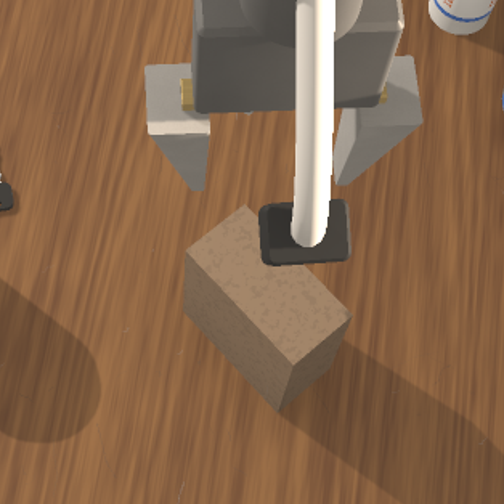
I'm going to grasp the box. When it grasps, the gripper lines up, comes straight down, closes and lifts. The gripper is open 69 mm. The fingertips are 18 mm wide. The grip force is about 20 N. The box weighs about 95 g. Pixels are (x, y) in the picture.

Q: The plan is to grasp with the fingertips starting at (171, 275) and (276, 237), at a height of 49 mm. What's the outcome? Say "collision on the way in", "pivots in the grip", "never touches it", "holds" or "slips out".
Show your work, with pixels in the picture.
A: Way in: clear.
The fingers overlap it by 46 mm from their tips.
Width at the pads: 48 mm
Once gripped, the pads press on it about 10° from head-on.
Weight: about 95 g
Center of mass: (261, 313), 42 mm horizontally from the middle of where it's gripped
The pads can hold that.
Answer: holds
